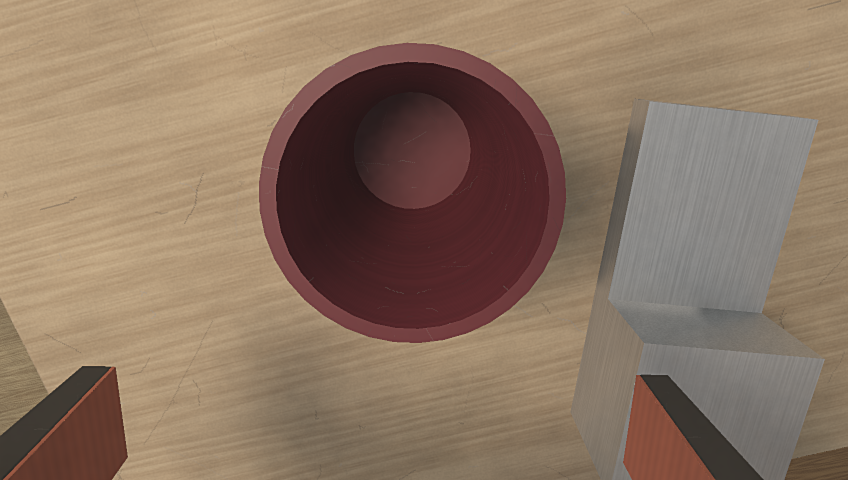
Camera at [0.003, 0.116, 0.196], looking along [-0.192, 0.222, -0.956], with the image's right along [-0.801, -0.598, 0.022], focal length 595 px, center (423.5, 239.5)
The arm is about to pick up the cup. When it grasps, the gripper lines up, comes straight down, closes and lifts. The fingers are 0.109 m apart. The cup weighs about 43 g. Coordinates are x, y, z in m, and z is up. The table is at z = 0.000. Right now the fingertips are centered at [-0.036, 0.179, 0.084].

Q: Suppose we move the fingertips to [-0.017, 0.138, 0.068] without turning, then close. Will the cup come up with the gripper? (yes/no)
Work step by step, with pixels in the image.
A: Open fingertips: [171, 191] and [669, 203]
Their height above the table: 0.068 m
Way in: clear.
The fingers overlap it by 0.007 m from their tips.
Width at the pads: 0.063 m
Once gripped, the pads press on it head-on.
Weight: about 43 g
Center of mass: [412, 170], 0.003 m horizontally from the middle of where it's gripped
The pads can hold that.
Answer: yes
